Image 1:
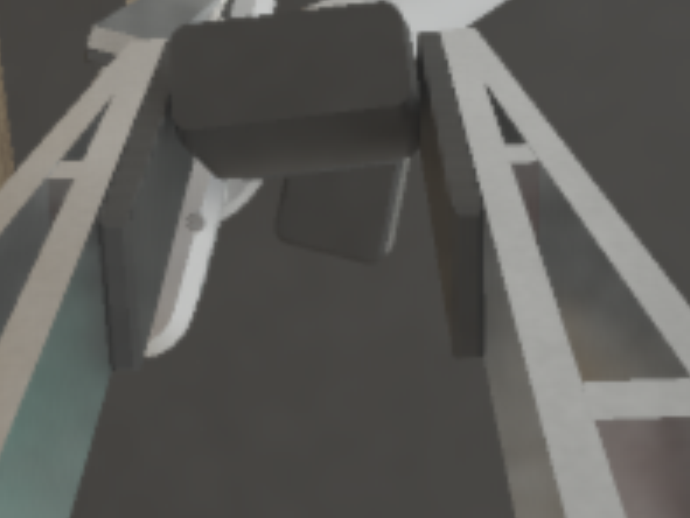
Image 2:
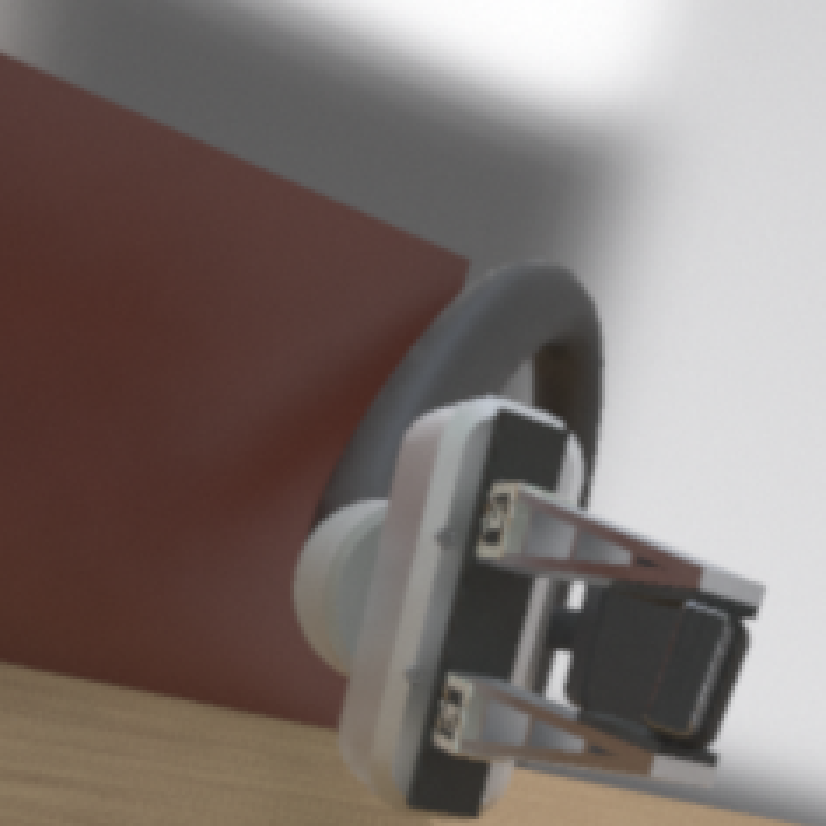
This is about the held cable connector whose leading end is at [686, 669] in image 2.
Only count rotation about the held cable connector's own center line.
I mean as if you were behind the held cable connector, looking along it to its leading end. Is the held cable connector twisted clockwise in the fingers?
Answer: No
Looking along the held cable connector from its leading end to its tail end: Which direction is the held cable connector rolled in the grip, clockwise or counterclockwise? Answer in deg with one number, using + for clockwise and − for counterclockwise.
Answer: +4
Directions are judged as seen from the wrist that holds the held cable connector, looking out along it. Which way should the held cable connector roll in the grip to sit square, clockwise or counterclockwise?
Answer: Clockwise
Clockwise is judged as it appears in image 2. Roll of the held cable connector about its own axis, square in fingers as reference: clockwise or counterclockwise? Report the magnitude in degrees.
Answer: Clockwise, 4°
